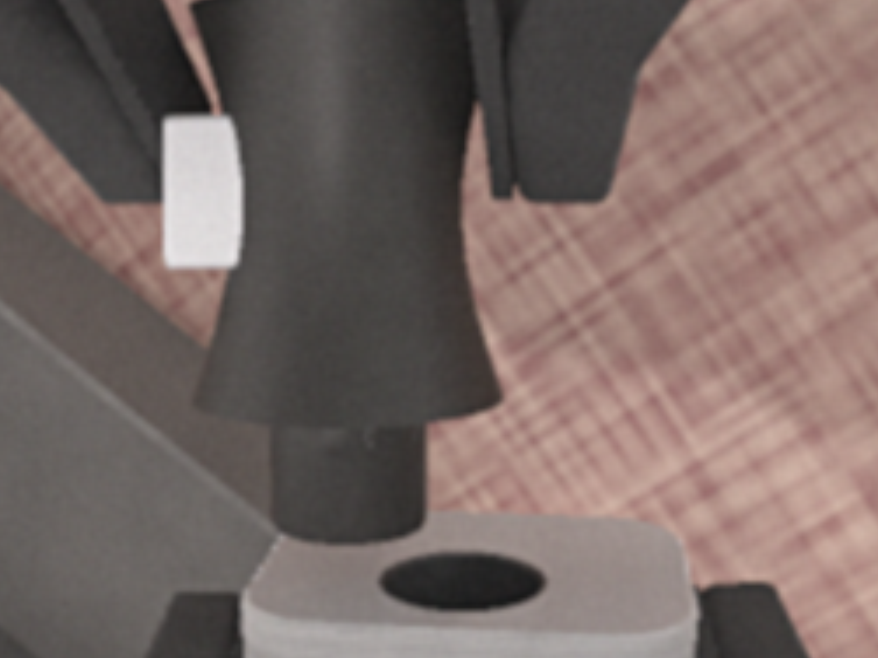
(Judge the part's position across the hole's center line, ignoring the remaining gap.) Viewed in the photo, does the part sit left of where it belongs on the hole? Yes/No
Yes
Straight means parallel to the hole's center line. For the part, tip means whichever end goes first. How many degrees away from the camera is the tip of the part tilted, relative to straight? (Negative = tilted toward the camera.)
-3°
